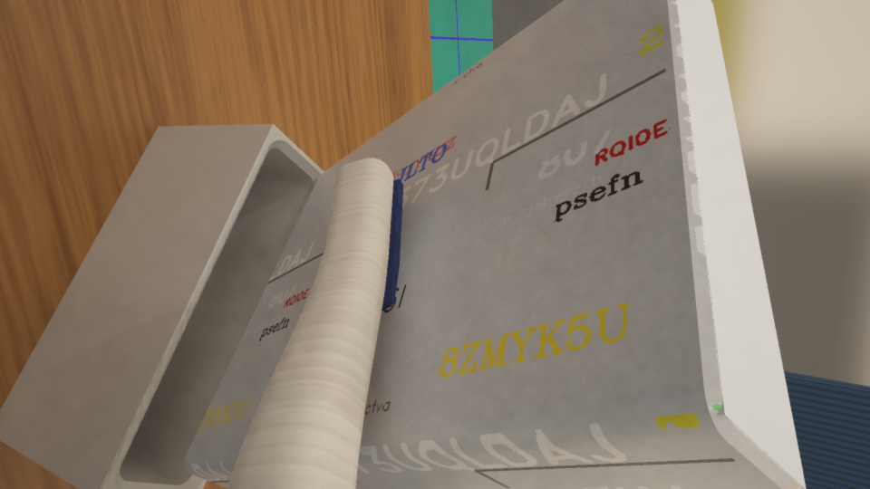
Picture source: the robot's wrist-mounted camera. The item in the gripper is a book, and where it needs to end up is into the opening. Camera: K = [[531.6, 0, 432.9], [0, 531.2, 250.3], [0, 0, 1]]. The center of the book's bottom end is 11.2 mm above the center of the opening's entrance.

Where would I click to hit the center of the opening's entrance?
(237, 308)
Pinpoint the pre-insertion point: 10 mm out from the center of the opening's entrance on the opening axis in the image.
(266, 315)
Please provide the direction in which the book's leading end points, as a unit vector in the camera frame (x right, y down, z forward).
[-0.69, 0.30, 0.65]
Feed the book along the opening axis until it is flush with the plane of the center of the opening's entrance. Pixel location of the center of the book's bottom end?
(261, 303)
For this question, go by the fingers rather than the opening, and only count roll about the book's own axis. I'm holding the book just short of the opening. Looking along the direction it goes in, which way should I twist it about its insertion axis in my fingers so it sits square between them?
Counterclockwise
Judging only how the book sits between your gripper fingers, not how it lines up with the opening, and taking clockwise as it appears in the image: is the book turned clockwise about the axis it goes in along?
Yes
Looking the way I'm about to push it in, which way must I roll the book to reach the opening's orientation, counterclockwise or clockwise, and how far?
Counterclockwise, 11°.
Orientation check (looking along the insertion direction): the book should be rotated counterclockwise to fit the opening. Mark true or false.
True
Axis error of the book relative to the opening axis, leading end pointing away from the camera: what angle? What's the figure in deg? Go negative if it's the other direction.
19
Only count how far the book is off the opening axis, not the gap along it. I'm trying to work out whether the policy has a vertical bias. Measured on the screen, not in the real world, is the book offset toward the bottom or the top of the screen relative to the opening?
Top
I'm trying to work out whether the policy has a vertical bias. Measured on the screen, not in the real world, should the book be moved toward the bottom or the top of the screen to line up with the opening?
Bottom
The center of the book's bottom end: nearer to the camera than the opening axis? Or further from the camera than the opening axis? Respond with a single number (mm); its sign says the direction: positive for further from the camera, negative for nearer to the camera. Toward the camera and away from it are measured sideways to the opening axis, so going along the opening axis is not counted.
7.0
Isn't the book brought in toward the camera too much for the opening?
No
